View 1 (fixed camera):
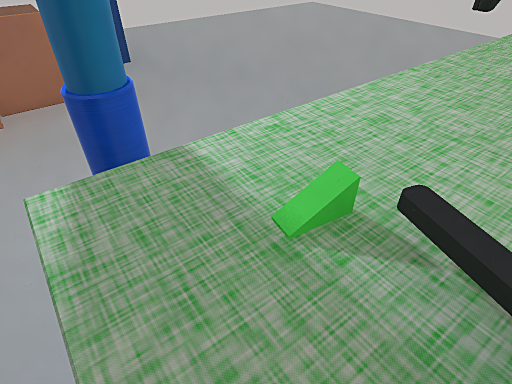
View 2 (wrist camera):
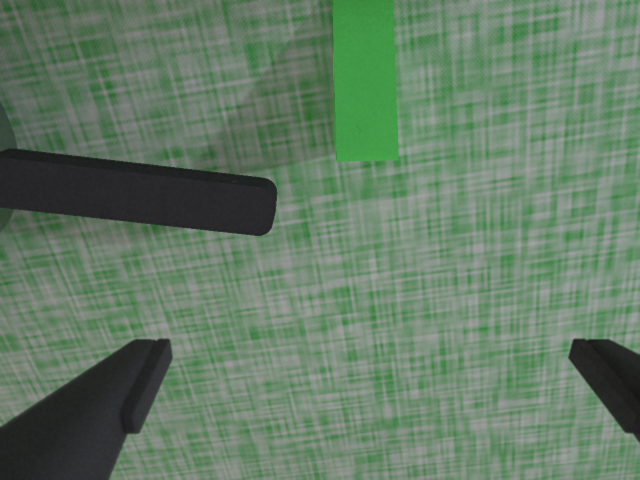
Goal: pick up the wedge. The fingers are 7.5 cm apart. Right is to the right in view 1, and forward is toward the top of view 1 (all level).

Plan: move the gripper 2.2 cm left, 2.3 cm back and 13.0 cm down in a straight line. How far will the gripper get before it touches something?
All the way
